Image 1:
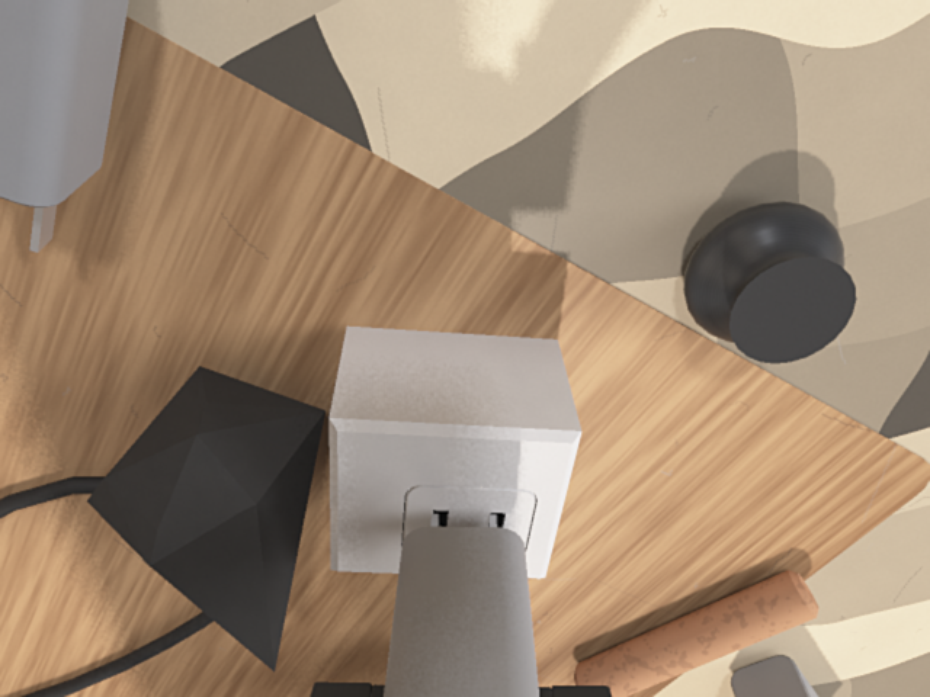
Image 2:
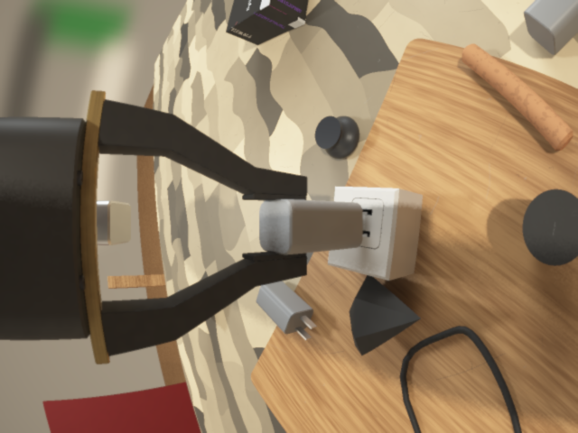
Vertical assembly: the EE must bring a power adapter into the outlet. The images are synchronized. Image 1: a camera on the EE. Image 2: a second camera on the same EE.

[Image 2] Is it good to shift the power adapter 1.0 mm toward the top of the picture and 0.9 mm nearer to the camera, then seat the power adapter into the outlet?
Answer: No. Tilt the power adapter's back end 2.5° toward the top of the picture and 6.8° nearer to the camera, pivoting on its tip. Turn it 4.9° clockwise, as seen from its back end. Then make that move, and guide it straight in.
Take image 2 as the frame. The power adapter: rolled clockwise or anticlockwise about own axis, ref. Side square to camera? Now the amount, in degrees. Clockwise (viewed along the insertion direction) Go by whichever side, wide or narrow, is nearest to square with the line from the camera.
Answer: Clockwise, 2.3°
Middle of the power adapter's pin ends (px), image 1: (463, 524)
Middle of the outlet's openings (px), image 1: (467, 524)
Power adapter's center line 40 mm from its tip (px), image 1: (461, 682)
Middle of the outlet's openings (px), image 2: (365, 222)
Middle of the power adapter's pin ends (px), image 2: (363, 224)
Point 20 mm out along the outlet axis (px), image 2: (344, 221)
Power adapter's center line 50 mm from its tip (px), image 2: (294, 226)
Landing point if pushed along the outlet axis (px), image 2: (364, 224)
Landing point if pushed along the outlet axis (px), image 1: (463, 521)
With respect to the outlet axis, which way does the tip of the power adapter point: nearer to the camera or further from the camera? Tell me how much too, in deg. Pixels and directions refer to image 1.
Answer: Further, 6.9°
